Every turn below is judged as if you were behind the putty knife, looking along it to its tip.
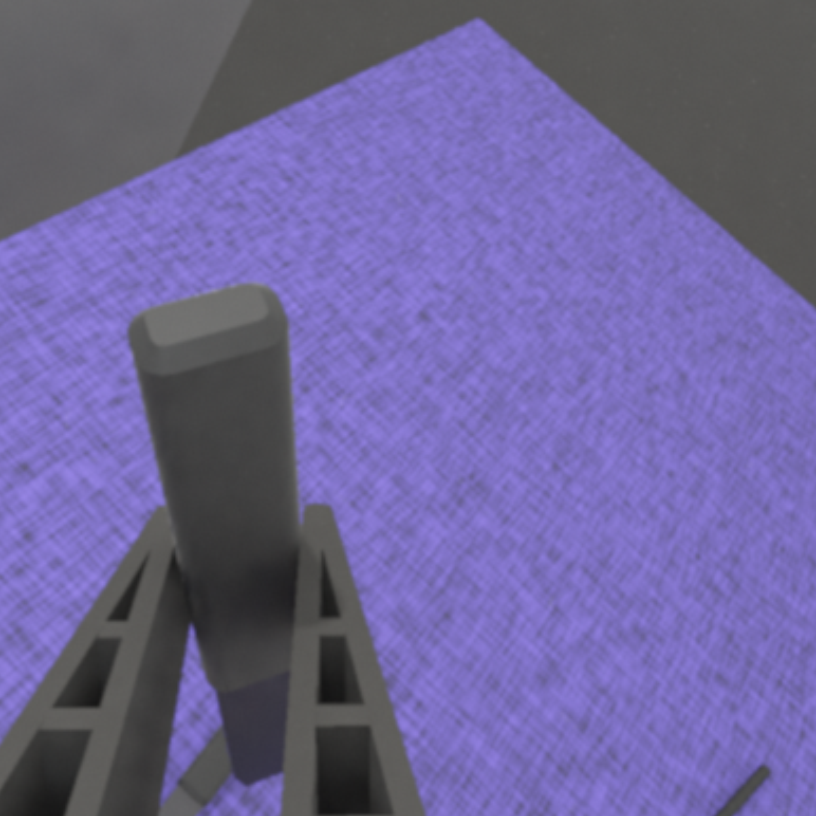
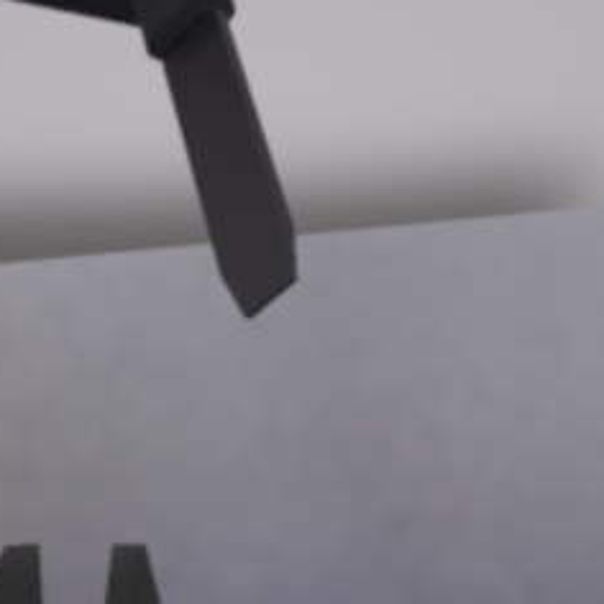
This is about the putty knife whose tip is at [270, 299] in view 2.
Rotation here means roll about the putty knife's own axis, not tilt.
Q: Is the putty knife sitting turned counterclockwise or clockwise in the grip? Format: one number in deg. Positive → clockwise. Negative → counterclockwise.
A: -20

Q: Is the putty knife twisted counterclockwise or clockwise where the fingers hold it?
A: Counterclockwise

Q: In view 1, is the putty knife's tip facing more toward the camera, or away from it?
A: Away
